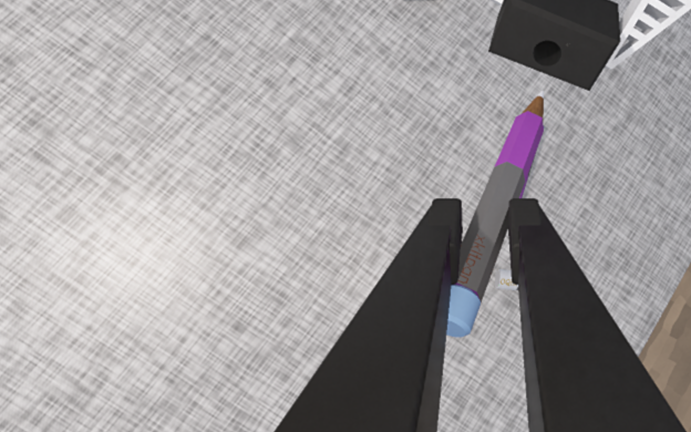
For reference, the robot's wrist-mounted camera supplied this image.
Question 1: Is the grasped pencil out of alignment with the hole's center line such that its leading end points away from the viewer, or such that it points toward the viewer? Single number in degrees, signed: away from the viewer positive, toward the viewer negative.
-2
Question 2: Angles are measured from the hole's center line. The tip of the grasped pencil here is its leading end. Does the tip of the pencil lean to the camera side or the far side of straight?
It leans to the camera side, by 2°.
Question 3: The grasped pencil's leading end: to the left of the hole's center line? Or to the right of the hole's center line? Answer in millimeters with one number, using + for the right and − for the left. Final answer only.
0.0
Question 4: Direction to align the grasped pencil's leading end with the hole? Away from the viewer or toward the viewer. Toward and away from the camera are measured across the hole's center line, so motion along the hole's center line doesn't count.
toward
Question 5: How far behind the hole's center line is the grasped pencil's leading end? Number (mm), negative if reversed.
1.8
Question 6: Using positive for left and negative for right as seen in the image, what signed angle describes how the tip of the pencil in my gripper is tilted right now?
-9°
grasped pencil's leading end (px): (542, 92)
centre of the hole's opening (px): (547, 53)
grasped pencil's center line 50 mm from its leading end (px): (504, 187)
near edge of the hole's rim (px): (548, 40)
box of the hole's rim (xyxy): [532, 40, 561, 66]
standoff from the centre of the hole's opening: 23.5 mm
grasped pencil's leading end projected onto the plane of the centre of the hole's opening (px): (546, 57)
